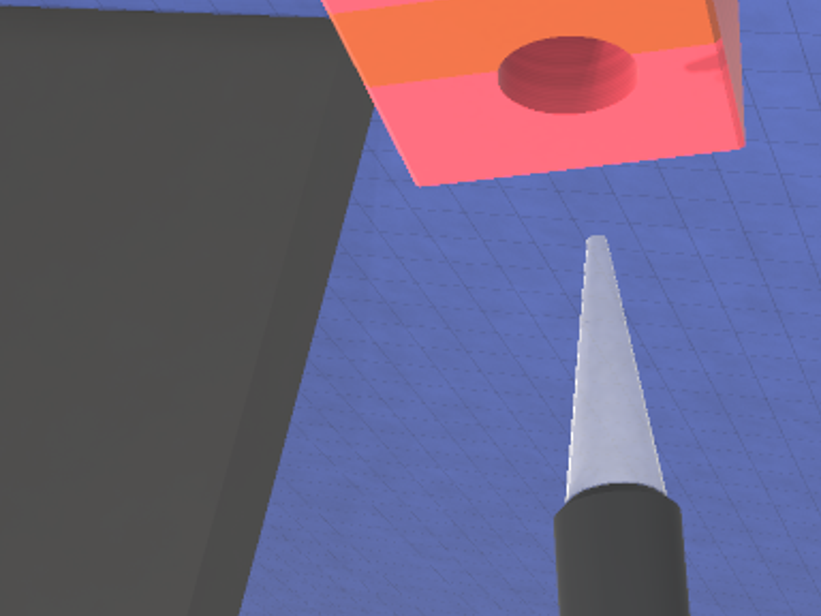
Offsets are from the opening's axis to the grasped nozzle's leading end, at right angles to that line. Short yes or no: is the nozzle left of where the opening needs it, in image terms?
No
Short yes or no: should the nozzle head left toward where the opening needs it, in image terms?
Yes
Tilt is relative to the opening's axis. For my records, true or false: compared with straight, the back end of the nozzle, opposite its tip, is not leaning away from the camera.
True
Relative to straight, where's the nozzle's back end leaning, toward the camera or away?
It's leaning toward the camera.
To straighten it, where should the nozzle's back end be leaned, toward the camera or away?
It should be leaned away from the camera.
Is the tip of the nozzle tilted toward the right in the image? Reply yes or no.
no
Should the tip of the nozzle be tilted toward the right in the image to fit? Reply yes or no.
yes
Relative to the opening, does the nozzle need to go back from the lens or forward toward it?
Forward toward the lens, 1 mm.
